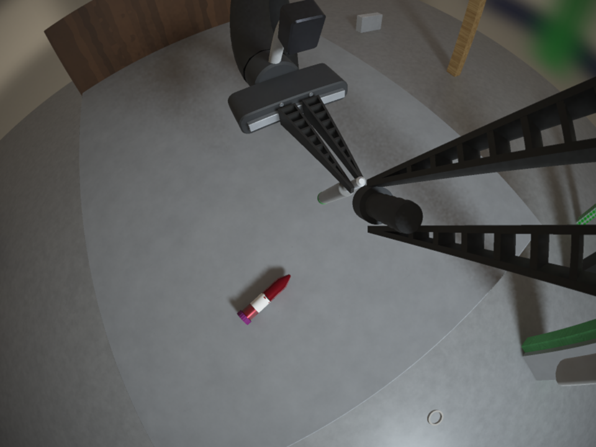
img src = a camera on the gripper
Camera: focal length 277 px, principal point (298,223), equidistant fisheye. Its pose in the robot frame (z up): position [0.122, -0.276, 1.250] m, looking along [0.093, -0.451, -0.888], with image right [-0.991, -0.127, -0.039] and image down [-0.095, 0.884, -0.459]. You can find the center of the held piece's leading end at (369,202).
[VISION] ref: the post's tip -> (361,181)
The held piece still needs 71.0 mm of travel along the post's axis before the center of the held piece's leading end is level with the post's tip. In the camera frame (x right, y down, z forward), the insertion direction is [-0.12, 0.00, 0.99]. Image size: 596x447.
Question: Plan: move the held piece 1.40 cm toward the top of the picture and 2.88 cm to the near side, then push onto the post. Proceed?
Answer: Not yet. That move goes the wrong way. Swing the held piece's tail end 10 deg toward the top of the picture and 6 deg to the far side, pivoting on its leading end. Shift the held piece 1.40 cm toward the top of the picture and 2.88 cm to the far side. Then guide it straight on.
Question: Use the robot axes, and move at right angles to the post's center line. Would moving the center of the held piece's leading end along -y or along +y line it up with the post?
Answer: -y
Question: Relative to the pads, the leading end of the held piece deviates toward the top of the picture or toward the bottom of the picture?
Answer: up
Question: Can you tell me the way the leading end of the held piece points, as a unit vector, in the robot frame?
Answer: [0.19, -0.60, -0.78]
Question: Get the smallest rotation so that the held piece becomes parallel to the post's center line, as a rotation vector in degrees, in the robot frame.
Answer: [11, 0, 3]
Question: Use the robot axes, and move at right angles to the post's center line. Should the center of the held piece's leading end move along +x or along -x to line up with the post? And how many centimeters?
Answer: -x, 1.98 cm
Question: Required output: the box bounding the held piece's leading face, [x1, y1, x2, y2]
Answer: [352, 184, 385, 219]
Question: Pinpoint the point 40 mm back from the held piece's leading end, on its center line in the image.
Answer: (402,215)
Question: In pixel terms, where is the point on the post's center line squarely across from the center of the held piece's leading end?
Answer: (405,162)
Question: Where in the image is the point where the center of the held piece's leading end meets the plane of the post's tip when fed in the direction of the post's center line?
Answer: (334,209)
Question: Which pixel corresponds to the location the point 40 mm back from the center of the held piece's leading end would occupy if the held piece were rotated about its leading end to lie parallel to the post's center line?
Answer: (407,194)
